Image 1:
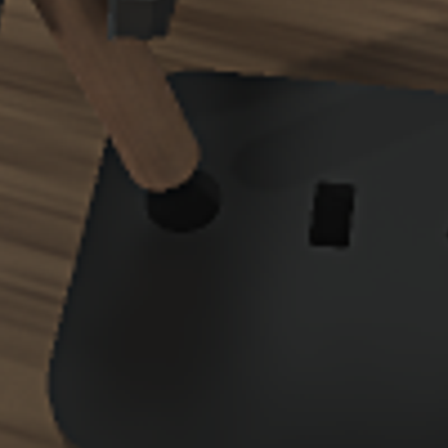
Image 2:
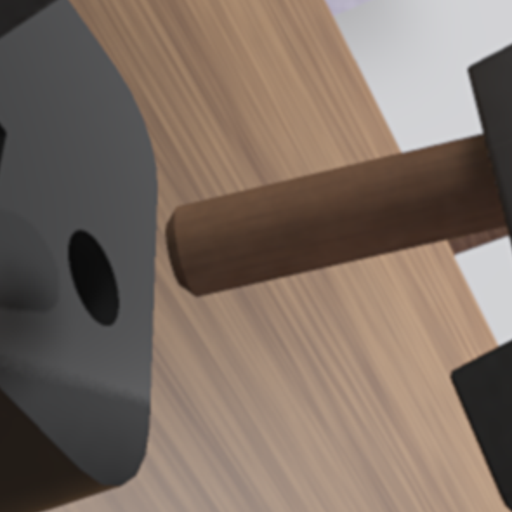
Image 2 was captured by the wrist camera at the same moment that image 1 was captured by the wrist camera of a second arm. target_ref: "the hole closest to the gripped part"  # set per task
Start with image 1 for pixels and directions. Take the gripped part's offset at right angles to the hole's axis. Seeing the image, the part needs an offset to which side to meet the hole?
The right
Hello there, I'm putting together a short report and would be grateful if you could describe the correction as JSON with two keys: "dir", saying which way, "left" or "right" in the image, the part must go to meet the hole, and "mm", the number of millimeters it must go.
{"dir": "right", "mm": 1.2}
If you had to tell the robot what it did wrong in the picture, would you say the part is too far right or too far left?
I'd say it's too far left.
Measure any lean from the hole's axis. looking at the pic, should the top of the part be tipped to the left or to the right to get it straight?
right
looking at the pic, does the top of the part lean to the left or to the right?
left
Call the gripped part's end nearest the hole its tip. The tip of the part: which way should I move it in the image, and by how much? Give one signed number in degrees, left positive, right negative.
11°
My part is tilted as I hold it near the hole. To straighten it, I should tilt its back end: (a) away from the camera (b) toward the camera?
b
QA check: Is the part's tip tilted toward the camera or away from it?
The tip is tilted 2° toward the camera.
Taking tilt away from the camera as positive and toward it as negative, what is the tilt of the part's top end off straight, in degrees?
+2°
